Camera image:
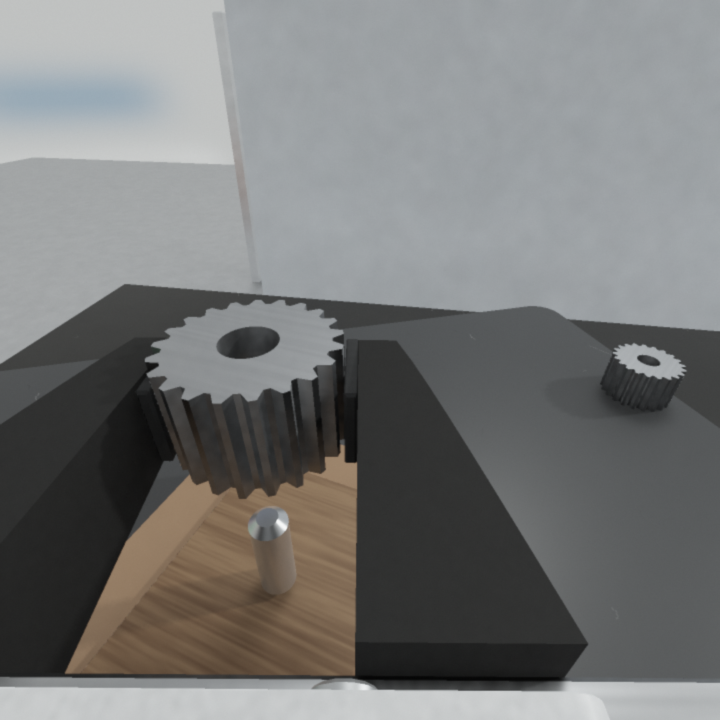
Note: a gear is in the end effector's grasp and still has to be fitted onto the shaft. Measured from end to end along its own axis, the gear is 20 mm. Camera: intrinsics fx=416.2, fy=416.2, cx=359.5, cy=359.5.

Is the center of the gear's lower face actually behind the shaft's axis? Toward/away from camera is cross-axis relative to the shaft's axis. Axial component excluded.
Yes

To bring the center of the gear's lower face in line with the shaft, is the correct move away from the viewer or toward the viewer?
Toward
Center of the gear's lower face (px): (265, 430)
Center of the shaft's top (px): (267, 517)
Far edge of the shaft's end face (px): (265, 508)
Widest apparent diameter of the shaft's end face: 23 px
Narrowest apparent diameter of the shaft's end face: 18 px
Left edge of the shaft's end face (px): (255, 520)
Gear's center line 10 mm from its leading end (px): (257, 388)
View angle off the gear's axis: 48°
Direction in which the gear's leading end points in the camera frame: [0.02, 0.83, 0.56]
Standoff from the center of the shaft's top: 22.5 mm
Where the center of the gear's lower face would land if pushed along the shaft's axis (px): (277, 504)
